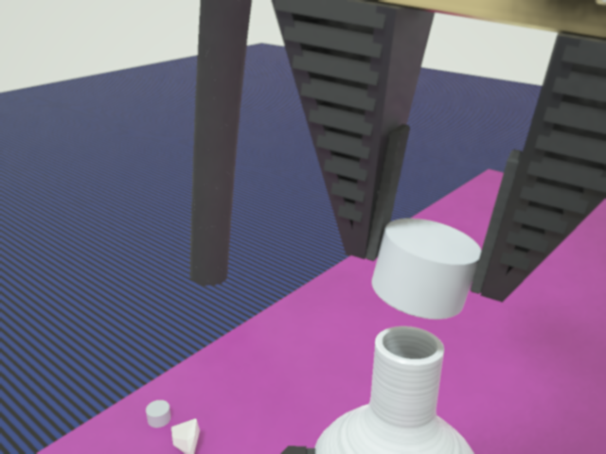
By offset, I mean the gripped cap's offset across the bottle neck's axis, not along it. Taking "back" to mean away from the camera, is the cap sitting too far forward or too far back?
too far back

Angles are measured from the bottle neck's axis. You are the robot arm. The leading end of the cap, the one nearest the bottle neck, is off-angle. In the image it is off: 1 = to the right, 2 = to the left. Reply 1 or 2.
2

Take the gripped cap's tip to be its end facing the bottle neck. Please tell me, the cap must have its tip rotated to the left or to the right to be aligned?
To the right.

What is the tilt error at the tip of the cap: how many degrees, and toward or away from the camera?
2° away from the camera
